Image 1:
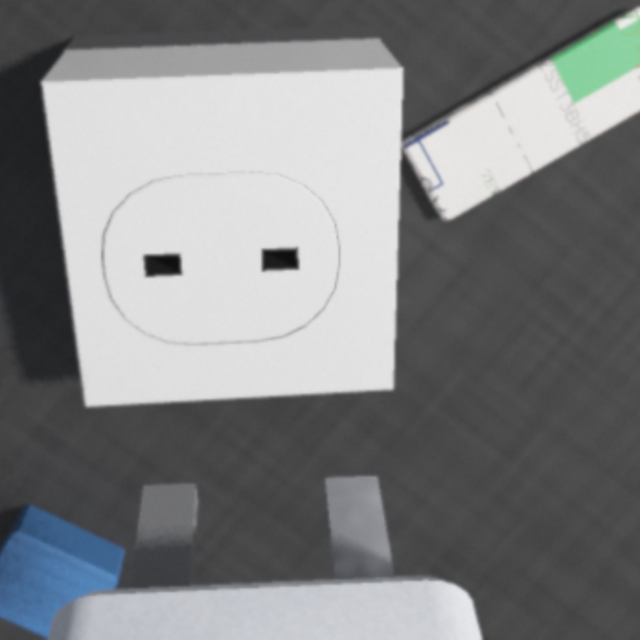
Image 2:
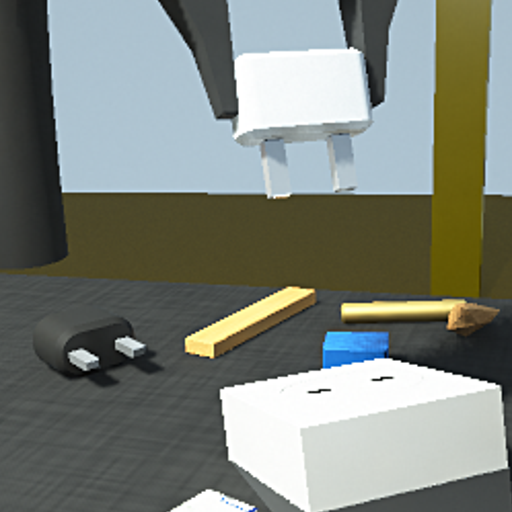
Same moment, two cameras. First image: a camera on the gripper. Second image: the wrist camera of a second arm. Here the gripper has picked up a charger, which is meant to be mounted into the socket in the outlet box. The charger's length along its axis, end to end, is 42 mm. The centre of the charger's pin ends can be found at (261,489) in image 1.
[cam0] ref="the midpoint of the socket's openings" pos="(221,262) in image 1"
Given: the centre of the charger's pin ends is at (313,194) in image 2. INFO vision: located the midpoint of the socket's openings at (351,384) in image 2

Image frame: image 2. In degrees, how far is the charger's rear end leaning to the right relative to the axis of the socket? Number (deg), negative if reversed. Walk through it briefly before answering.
Leading end at (313,194)
30 mm back along its center line: (299,96)
If it were straight, that would be at (301,93)
The difference has a component of 3.0 px to the left
At about 3.36 px/mm, that's 3.0 / 3.36 = 0.9 mm
Its rear end leans asin(0.9 / 30) = 2° that way, so its leading end points to the right
Final answer: -2
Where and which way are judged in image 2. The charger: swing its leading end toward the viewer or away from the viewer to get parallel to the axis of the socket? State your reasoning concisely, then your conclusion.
If it were straight, the charger would be seen about 90° from end-on
It's seen about 98° from end-on
Its rear end leans 98 - 90 = 8° away from the viewer, so its leading end points toward the viewer
Final answer: Away
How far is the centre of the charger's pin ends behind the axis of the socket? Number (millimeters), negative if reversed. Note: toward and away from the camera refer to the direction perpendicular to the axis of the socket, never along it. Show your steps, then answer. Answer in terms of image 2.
Image 2: leading end at (313,194), socket at (351,384)
Image 1: leading end at (261,489), socket at (221,262)
Let g be the gap along the axis, d the offset away from image 2's camera, and s the offset to the right in image 2
s ≈ -5.0 mm
In image 2 it looks 58.8 mm out along the axis: 0.98 g + 0.21 d = 58.8
In image 1 it looks 27.8 mm out along the axis: 0.45 g + 0.83 d - 0.33 s = 27.8
Solving: g = 60.2 mm, d = -1.2 mm
Final answer: -1.2
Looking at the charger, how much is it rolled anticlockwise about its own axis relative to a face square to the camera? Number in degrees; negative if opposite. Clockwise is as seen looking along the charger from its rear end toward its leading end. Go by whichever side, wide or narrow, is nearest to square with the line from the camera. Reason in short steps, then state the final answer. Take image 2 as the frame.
Across its leading end, its midline runs from (269,198) to (355,189)
Square to the camera, that would run from (266,201) to (360,186)
So it's rolled about 25° anticlockwise
Final answer: 25
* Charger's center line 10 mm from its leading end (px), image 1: (262,559)
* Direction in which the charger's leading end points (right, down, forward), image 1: [-0.04, -0.49, 0.87]
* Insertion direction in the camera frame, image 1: [-0.06, -0.38, 0.92]
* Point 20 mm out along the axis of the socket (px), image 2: (344,322)
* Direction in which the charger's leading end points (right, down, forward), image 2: [0.14, 0.99, 0.00]
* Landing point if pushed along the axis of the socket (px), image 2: (335,387)
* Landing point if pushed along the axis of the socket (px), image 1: (248,266)
